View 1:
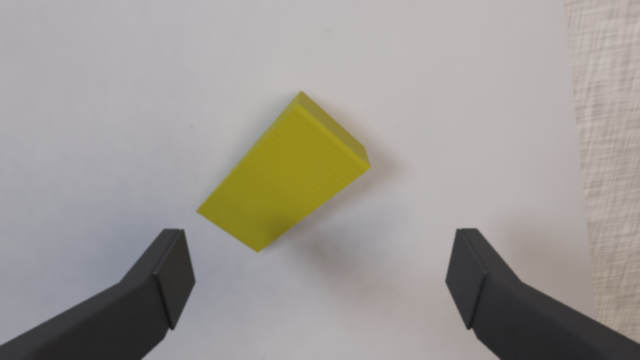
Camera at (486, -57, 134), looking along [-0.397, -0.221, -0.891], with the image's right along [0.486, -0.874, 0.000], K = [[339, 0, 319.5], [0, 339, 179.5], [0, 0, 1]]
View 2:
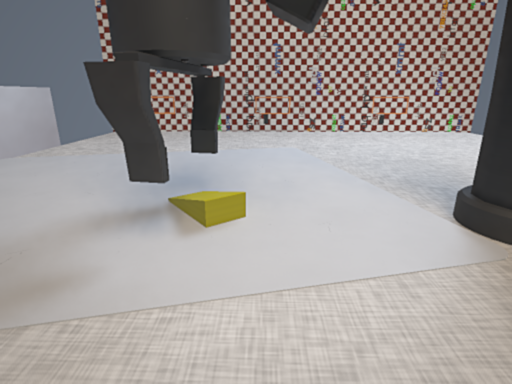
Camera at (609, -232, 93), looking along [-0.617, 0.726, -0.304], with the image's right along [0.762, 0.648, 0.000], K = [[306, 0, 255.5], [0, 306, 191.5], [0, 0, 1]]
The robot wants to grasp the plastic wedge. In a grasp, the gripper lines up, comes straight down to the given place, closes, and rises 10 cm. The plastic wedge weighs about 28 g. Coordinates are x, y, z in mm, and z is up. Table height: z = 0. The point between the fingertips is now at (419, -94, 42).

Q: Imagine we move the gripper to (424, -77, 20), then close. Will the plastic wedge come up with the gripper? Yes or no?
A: No

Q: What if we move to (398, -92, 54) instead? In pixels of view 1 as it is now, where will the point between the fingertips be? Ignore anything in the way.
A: (285, 318)

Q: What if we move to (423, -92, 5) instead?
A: (320, 192)

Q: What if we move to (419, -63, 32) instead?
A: (241, 201)

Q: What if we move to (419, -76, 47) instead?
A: (269, 242)

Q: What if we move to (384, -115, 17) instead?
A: (322, 290)
